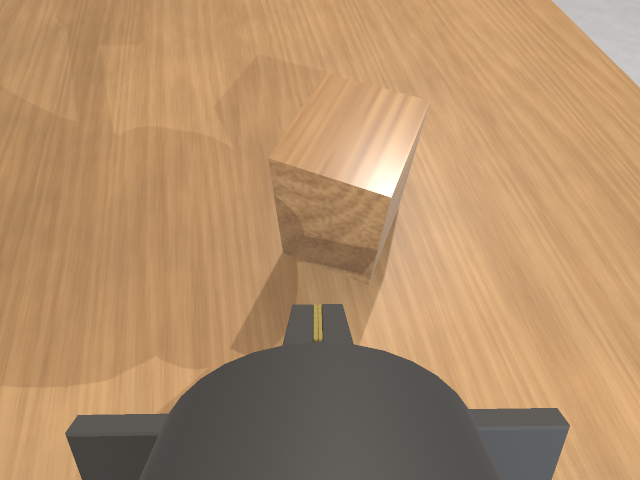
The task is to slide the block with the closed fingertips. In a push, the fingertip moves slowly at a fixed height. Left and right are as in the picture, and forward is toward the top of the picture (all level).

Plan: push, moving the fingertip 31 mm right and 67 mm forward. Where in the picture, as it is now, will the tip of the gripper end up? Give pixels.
(387, 181)

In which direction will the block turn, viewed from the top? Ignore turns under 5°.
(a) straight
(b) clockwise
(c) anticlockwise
c

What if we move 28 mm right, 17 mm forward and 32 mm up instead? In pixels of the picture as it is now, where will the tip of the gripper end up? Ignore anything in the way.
(408, 238)

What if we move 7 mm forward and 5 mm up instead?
(316, 301)
